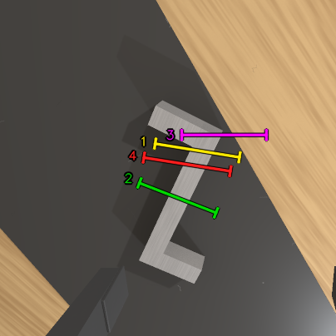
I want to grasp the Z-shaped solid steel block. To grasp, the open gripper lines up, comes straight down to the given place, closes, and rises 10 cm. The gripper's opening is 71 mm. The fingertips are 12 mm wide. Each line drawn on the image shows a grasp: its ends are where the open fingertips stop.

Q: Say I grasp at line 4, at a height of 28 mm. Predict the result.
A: The fingers miss it, and close on air.
